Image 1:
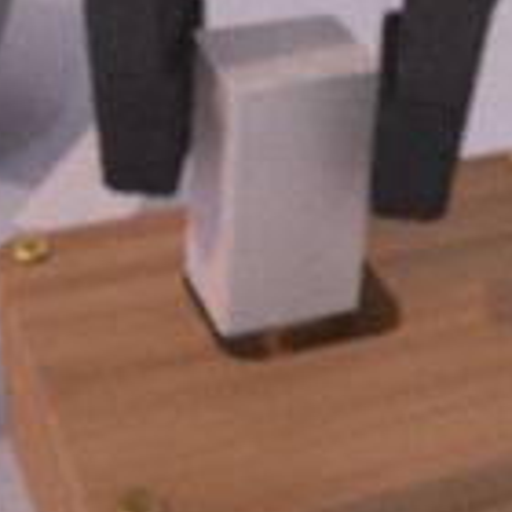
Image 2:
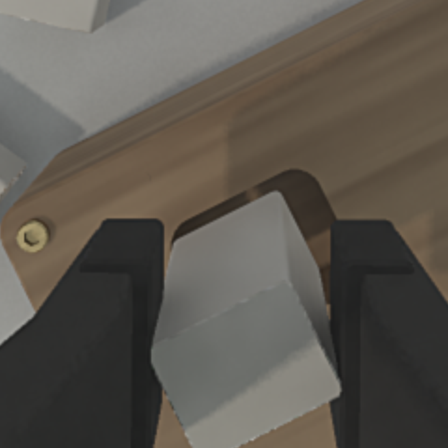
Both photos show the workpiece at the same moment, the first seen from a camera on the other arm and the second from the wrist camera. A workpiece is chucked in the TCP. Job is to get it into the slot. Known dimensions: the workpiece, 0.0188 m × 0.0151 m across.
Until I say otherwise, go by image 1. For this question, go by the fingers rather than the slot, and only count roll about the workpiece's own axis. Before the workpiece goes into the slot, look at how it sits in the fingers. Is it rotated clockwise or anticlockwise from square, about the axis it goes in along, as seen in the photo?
It's rotated anticlockwise from square.

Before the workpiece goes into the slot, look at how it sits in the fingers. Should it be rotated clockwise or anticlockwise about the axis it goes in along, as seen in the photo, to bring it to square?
It should be rotated clockwise.

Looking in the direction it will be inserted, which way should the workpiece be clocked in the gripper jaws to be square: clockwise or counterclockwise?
Clockwise

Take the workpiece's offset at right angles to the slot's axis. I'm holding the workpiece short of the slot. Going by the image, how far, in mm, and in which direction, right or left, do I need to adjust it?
3.0 mm, right

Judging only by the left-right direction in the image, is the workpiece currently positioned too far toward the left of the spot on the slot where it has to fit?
Yes

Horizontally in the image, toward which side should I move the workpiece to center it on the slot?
The right.
